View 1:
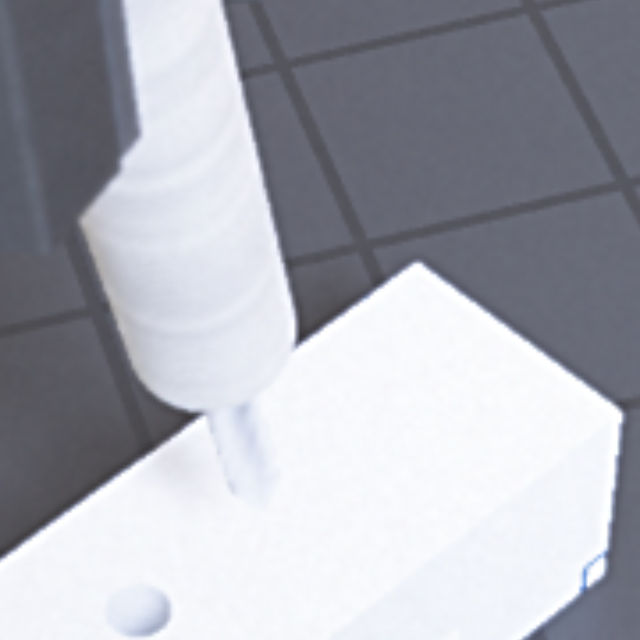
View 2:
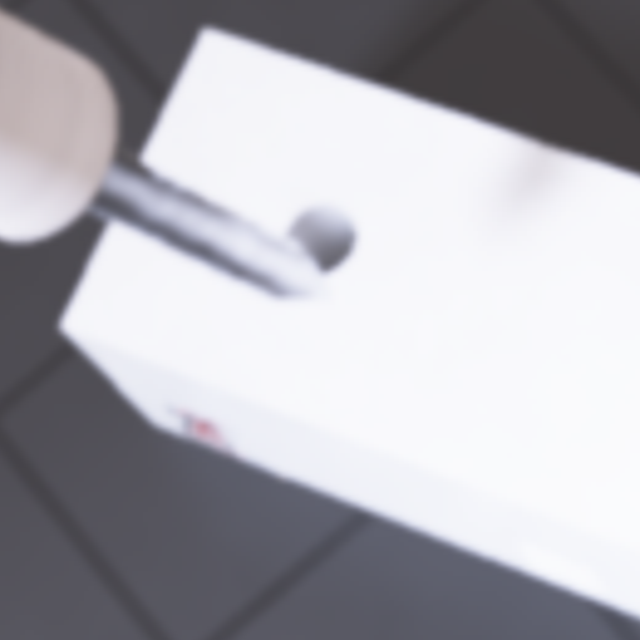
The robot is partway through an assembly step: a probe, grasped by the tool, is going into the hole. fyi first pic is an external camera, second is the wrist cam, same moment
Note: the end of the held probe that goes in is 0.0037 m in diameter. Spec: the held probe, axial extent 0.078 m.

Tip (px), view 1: (263, 507)
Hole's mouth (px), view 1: (138, 611)
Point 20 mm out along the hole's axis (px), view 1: (123, 429)
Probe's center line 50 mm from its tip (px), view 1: (160, 164)
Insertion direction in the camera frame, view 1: [0.05, 0.61, 0.79]
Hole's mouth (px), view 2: (320, 239)
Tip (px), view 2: (332, 297)
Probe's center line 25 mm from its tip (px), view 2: (77, 166)
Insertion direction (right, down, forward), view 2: [0.30, 0.23, 0.93]
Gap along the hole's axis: 0.011 m
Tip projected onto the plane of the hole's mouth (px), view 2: (378, 359)
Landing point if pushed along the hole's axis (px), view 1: (266, 604)

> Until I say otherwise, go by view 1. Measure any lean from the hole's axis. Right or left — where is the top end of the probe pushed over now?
It is pushed over to the left.

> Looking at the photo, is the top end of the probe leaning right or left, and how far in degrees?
Left, 6°

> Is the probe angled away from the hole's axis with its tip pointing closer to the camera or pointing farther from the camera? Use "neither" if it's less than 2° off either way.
Farther

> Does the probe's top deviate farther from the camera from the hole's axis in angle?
No

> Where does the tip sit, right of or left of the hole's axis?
Right
